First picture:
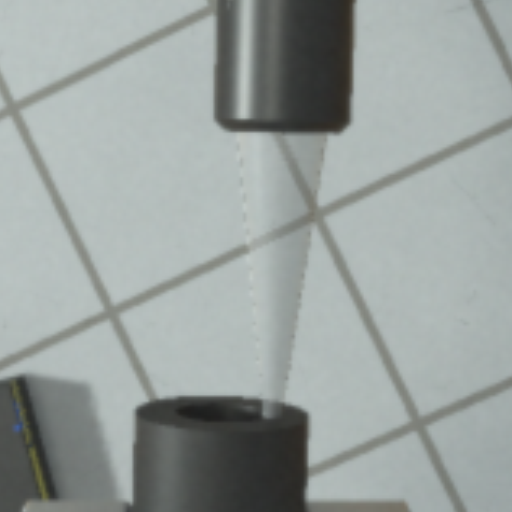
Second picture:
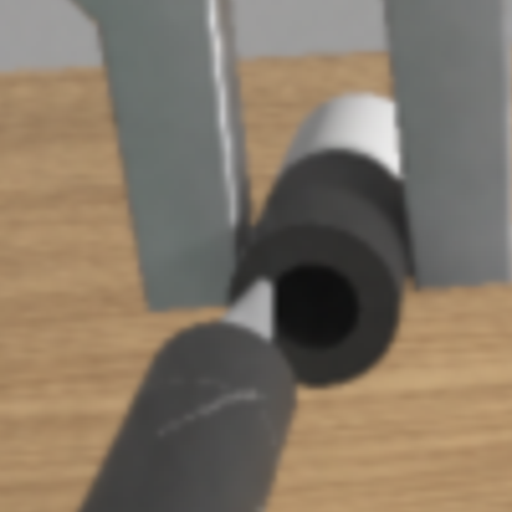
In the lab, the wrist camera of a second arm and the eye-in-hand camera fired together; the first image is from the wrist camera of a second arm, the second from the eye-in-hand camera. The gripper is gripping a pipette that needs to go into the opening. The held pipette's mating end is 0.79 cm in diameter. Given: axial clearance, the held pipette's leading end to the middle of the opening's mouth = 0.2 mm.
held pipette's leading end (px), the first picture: (272, 417)
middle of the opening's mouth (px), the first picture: (222, 412)
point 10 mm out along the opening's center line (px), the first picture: (225, 301)
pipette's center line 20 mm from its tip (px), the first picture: (279, 189)
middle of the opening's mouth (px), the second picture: (313, 306)
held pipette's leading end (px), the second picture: (261, 288)
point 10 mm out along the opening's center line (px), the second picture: (301, 345)
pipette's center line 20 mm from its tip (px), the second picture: (231, 366)
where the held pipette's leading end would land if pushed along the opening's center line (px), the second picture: (262, 288)
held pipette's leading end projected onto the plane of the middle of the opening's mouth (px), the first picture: (272, 419)

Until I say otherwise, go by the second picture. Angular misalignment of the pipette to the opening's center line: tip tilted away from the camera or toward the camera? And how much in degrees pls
0°

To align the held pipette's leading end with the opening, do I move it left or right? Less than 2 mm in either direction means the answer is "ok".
right

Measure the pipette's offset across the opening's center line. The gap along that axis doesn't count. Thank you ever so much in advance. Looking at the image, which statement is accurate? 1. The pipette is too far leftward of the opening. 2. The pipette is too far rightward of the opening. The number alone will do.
1

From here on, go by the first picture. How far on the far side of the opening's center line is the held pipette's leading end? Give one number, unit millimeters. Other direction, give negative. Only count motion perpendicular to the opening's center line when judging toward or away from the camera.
-2.0

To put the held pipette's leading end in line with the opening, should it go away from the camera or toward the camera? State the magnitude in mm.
2.0 mm away
